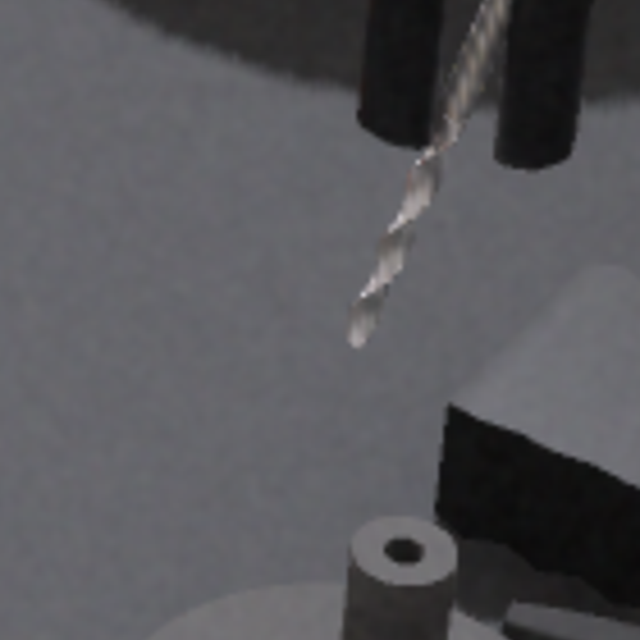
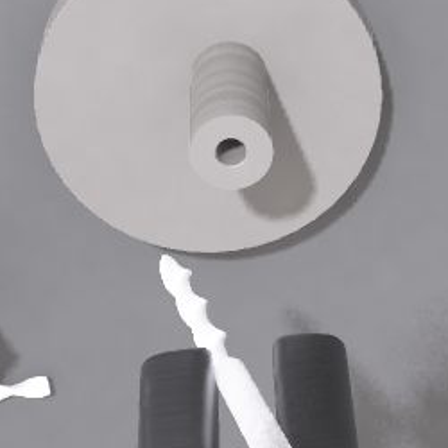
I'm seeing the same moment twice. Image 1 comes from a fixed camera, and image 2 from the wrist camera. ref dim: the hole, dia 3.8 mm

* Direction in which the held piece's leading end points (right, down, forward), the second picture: [-0.23, -0.36, 0.91]
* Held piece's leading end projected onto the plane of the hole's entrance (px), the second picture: (174, 162)
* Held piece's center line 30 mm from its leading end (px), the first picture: (466, 84)
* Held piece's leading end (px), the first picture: (353, 338)
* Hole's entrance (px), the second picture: (231, 152)
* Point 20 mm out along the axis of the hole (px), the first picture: (423, 387)
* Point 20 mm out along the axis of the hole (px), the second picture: (233, 234)
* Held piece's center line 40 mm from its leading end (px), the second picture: (265, 438)
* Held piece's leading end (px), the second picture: (171, 265)
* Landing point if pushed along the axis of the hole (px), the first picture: (331, 538)

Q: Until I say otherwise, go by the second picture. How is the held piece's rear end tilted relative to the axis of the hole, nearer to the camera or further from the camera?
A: Nearer

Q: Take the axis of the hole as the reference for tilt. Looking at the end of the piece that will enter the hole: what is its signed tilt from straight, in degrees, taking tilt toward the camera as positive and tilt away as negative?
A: -8°
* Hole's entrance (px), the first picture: (404, 550)

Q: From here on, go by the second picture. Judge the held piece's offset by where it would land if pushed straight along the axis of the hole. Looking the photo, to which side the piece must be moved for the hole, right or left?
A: Right

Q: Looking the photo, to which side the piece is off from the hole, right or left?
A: Left

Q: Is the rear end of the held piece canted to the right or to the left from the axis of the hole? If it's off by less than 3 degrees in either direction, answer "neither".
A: Right

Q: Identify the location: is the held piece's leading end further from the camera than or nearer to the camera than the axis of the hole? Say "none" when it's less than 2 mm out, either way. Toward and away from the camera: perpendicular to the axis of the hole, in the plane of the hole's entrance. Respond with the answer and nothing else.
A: none

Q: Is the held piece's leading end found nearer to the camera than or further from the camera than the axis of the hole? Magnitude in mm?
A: Further, 1 mm

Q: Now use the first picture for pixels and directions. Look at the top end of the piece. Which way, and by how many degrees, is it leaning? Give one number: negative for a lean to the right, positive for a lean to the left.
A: -15°

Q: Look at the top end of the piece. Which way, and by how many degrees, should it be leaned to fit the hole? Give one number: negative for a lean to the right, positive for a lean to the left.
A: +15°
